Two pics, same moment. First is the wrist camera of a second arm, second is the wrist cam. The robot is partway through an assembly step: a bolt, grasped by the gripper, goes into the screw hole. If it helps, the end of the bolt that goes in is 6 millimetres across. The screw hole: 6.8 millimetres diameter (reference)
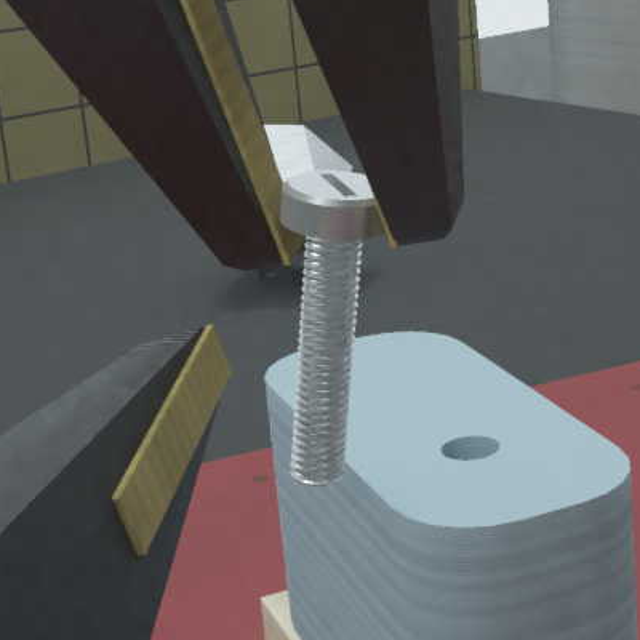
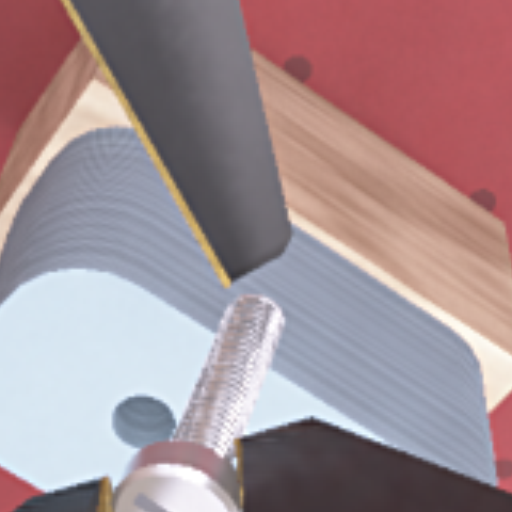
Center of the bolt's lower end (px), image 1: (316, 474)
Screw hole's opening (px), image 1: (470, 447)
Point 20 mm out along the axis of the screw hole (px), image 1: (458, 280)
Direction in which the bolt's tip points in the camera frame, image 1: [-0.11, 0.95, 0.29]
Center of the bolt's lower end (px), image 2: (255, 317)
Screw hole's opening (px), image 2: (143, 422)
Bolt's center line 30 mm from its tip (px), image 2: (183, 499)
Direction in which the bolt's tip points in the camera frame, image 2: [0.24, -0.57, 0.78]
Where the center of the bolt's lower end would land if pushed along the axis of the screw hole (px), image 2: (255, 314)
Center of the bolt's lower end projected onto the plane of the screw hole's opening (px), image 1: (317, 479)
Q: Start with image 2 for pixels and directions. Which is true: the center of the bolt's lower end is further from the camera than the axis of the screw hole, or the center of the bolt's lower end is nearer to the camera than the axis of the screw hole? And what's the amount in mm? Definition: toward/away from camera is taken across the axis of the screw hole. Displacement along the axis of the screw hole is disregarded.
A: Nearer, 14.7 mm
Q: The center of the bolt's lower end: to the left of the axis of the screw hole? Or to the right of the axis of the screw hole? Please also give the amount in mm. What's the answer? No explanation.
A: Right, 10.0 mm
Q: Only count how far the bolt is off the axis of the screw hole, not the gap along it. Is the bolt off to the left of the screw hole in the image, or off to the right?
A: It's off to the right.
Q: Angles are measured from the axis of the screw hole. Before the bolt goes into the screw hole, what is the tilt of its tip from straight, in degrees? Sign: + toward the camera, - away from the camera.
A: +3°
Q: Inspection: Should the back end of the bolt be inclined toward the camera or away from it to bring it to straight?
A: The back end should be inclined 3° toward the camera.
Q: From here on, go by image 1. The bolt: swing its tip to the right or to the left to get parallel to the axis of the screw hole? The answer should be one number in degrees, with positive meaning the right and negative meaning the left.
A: 9
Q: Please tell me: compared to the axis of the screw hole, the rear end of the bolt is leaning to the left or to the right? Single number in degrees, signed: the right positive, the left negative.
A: 9
